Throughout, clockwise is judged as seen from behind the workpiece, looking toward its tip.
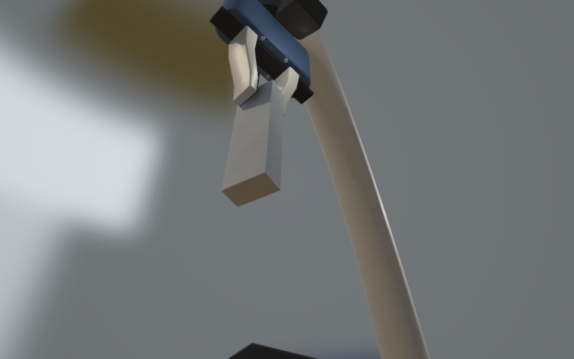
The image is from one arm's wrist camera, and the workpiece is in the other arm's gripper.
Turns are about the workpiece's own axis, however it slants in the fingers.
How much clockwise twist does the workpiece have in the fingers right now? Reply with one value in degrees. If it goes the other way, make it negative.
-14

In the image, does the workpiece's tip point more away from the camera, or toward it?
toward

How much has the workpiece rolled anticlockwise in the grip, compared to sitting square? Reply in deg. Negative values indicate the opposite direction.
+14
